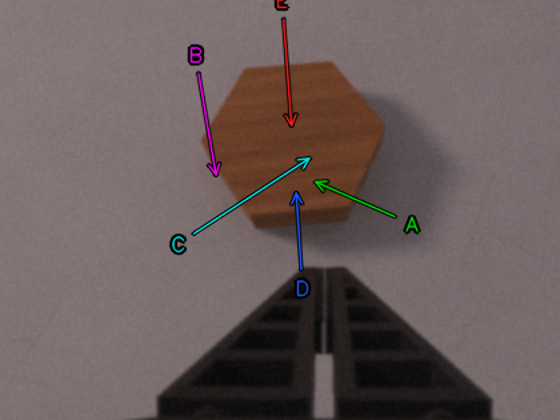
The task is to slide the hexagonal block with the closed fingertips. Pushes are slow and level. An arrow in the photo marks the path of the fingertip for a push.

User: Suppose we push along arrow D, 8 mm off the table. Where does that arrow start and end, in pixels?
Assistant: From [301, 269] to [296, 193]

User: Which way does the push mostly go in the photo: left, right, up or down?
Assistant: up

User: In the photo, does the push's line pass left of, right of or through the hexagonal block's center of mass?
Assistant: Through it

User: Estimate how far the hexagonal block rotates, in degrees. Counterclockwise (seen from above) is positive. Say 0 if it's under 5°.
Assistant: 0
